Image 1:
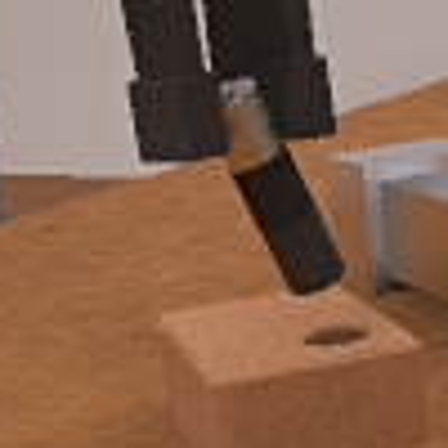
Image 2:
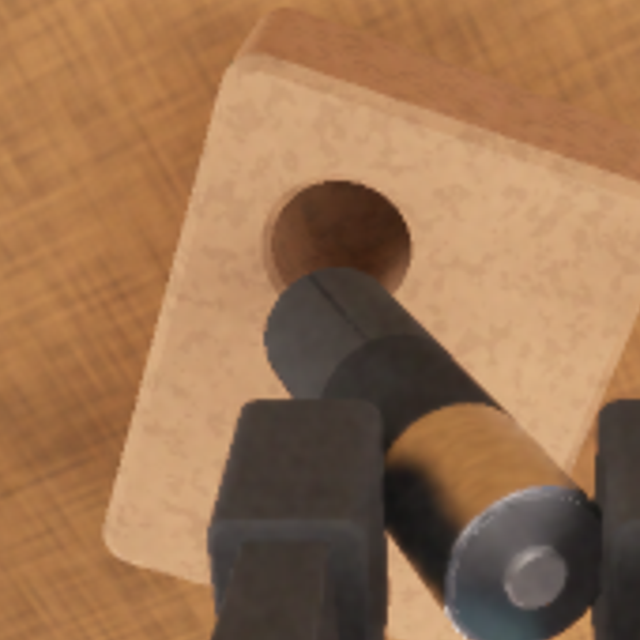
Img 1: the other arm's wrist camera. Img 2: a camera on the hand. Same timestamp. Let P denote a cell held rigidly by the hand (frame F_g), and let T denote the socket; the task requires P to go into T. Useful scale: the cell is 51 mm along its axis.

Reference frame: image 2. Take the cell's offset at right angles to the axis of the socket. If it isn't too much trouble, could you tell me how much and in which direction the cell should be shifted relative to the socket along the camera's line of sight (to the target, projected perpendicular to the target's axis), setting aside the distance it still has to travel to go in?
4 mm toward the camera

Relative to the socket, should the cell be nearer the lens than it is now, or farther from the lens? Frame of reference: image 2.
Nearer

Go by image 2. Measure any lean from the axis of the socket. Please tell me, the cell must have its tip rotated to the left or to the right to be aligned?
To the right.
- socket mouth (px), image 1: [333, 335]
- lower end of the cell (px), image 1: [318, 279]
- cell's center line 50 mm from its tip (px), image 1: [225, 94]
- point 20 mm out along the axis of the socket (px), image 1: [325, 253]
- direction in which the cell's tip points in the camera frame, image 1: [0.36, 0.78, 0.52]
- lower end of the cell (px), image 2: [330, 331]
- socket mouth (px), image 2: [340, 251]
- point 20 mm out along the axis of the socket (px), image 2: [322, 322]
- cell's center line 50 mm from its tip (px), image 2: [532, 572]
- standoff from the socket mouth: 13 mm
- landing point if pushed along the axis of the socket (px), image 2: [342, 284]
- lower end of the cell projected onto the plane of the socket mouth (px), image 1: [323, 332]

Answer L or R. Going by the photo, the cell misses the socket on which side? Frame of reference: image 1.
L

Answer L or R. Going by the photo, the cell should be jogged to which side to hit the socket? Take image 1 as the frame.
R
